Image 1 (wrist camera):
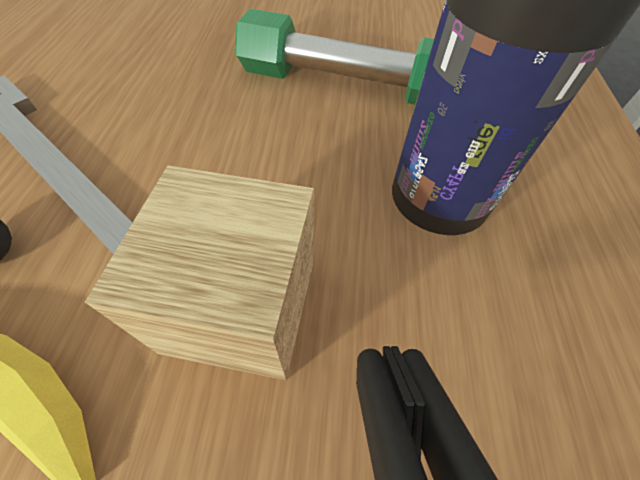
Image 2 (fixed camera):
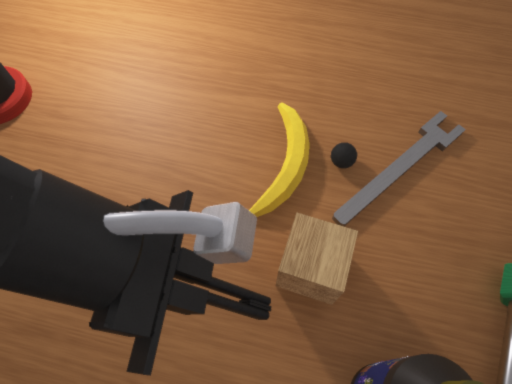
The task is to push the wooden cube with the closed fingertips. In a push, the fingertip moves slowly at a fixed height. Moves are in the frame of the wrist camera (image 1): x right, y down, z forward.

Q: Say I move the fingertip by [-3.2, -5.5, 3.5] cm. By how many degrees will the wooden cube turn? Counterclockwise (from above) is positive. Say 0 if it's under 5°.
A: 24

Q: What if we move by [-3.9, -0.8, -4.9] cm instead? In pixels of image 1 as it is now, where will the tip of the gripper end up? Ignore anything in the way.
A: [215, 431]

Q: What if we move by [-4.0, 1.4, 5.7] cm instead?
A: [280, 352]
